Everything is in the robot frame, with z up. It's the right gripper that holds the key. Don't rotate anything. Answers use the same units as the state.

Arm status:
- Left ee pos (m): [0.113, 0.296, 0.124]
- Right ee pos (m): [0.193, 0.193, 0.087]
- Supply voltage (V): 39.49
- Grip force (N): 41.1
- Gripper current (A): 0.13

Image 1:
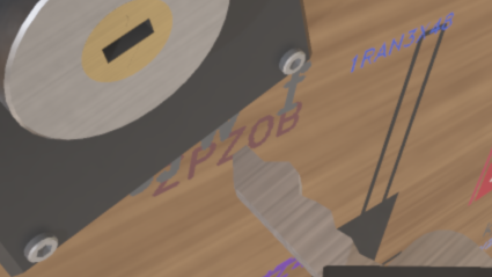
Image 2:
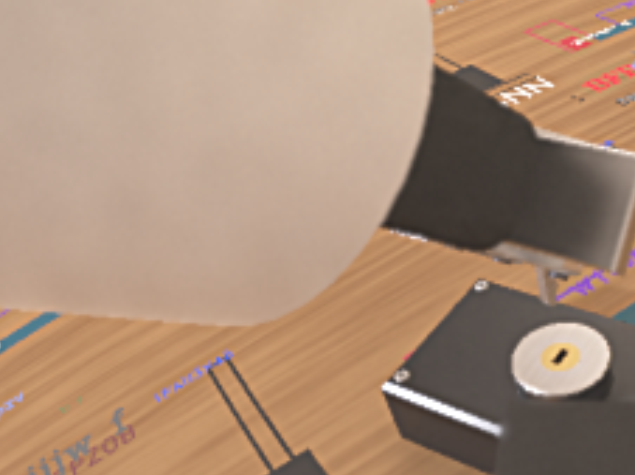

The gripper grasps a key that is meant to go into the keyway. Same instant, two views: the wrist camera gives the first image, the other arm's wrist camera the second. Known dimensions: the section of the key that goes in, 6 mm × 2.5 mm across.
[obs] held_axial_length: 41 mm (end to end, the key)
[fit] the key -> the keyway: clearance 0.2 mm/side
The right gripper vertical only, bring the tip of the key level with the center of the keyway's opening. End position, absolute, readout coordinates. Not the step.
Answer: [0.193, 0.193, 0.066]
